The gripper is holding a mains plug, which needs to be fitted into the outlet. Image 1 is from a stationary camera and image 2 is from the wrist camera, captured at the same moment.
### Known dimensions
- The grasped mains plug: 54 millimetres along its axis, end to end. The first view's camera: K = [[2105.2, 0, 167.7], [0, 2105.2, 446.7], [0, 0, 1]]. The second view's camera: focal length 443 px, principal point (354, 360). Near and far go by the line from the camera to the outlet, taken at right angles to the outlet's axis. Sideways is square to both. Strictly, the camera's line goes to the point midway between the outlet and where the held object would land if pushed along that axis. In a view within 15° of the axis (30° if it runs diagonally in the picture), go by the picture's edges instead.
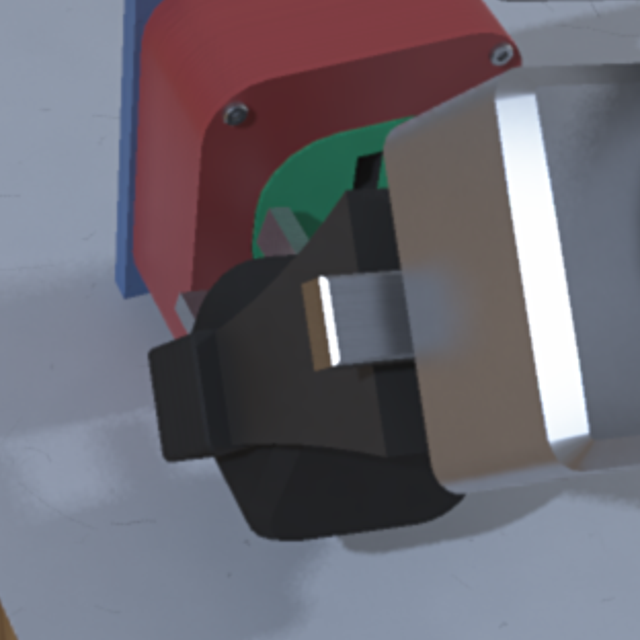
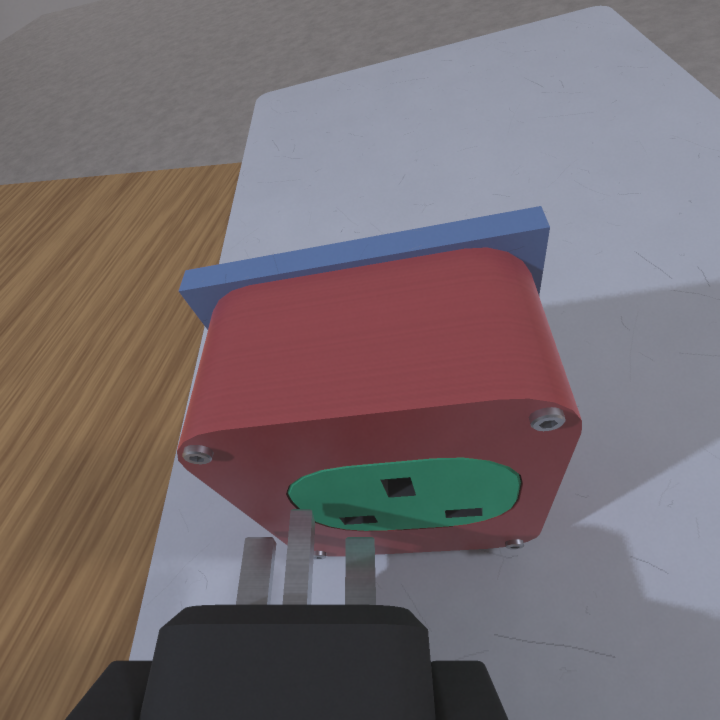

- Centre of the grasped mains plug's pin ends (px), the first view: (259, 254)
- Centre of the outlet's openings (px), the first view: (362, 203)
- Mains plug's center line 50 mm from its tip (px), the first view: (375, 455)
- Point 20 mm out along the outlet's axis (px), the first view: (409, 278)
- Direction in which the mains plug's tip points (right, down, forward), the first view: [-0.36, -0.72, 0.59]
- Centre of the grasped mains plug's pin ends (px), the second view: (306, 526)
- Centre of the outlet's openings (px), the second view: (404, 501)
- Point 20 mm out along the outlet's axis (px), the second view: (412, 621)
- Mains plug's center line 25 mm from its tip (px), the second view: (297, 675)
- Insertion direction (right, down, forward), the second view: [0.00, -0.80, 0.59]
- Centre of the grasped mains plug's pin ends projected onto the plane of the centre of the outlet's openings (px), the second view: (307, 515)
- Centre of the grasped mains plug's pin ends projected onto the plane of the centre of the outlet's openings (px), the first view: (255, 246)
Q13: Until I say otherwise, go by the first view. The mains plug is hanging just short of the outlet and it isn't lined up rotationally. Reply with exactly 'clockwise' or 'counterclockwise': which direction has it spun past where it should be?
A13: clockwise
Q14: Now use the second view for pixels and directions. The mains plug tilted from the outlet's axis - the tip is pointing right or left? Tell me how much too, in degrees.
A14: 0°
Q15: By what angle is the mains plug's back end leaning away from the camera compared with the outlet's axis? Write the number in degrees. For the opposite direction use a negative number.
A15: 0
